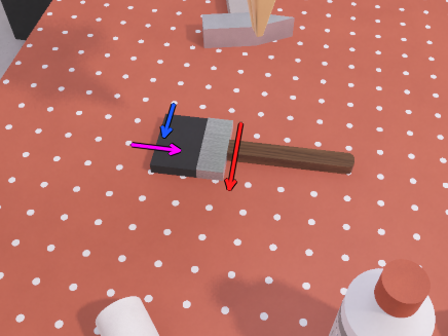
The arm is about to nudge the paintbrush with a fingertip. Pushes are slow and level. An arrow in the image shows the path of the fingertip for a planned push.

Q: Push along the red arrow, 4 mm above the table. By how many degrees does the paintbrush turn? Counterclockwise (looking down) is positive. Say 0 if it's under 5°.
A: -37
